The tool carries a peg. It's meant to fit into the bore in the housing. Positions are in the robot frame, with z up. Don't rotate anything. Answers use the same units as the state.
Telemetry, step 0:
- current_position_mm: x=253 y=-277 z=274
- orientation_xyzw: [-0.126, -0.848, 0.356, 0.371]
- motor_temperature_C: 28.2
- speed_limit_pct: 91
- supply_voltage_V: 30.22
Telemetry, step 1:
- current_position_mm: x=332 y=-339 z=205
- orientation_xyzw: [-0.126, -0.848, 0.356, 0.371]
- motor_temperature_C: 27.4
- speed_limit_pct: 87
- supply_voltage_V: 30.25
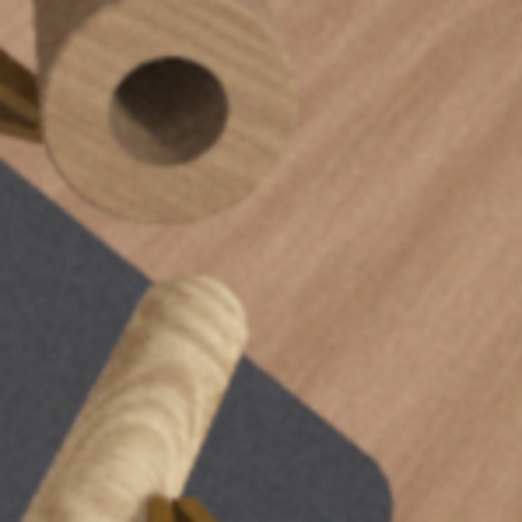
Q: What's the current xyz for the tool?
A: x=332 y=-339 z=205
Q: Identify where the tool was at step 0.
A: x=253 y=-277 z=274
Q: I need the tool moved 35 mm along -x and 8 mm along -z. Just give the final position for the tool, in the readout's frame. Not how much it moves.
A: x=297 y=-339 z=197
